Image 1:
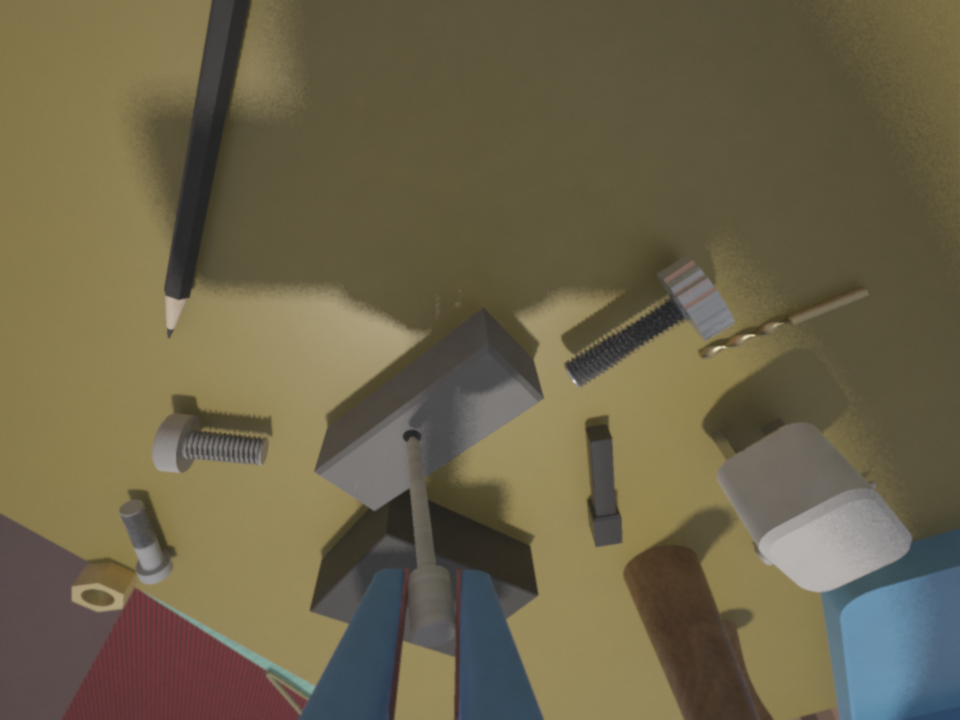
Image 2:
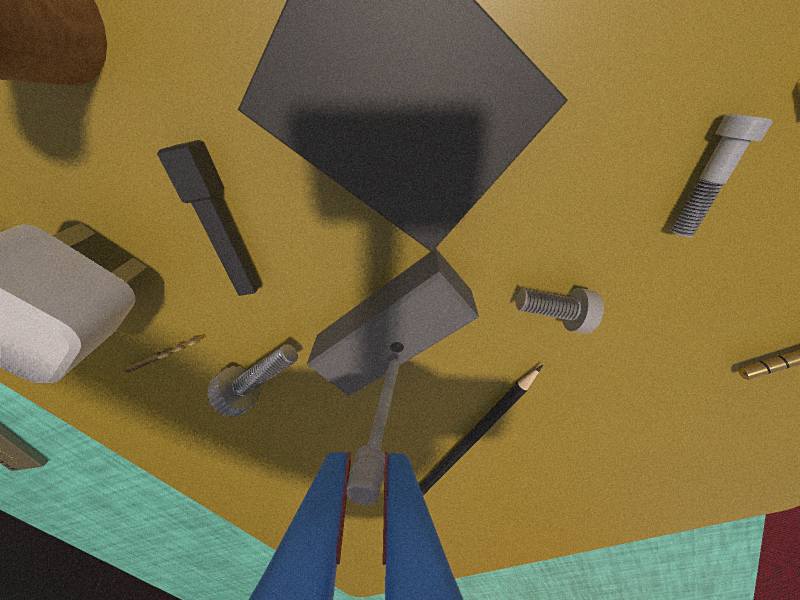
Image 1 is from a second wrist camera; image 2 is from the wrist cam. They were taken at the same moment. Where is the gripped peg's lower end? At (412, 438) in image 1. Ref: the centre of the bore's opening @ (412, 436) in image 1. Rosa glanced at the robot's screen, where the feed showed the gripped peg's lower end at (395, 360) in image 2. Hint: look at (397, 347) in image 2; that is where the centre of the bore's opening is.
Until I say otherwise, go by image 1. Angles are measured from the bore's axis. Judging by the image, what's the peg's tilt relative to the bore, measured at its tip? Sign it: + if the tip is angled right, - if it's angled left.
-8°
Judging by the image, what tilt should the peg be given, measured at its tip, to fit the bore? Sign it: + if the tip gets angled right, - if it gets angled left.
8°
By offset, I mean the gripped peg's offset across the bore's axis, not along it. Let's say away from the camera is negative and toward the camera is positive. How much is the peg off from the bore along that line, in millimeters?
+3.3 mm
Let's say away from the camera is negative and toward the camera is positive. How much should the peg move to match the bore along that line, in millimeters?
-3.3 mm
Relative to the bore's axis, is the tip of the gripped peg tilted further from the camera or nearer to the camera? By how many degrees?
0 degrees
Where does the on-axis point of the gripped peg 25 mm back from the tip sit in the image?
(420, 507)
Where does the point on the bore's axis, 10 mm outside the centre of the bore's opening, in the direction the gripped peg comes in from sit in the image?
(410, 460)
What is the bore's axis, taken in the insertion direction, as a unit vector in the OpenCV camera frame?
[-0.06, -0.55, 0.83]
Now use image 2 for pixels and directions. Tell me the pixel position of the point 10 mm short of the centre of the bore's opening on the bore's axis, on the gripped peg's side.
(396, 363)
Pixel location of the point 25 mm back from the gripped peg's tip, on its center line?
(383, 406)
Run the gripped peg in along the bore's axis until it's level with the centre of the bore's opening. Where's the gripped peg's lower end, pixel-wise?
(395, 353)
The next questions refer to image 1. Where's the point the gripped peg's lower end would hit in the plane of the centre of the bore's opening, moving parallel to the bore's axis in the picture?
(413, 428)
